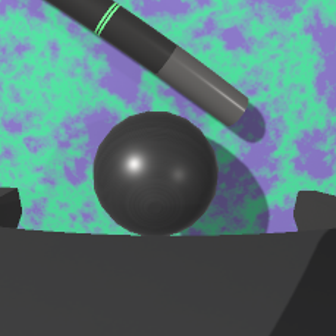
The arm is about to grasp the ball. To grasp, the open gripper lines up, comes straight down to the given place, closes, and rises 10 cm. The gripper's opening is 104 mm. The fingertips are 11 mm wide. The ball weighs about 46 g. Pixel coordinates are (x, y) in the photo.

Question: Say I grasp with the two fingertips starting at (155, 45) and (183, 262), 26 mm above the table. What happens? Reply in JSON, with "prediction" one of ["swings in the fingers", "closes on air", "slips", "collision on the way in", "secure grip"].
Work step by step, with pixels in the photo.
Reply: Way in: clear.
The fingers overlap it by 27 mm from their tips.
Width at the pads: 52 mm
Once gripped, the pads press on it about 10° from head-on.
Weight: about 46 g
Center of mass: (155, 173), 7 mm horizontally from the middle of where it's gripped
The pads can hold that.
Answer: {"prediction": "secure grip"}
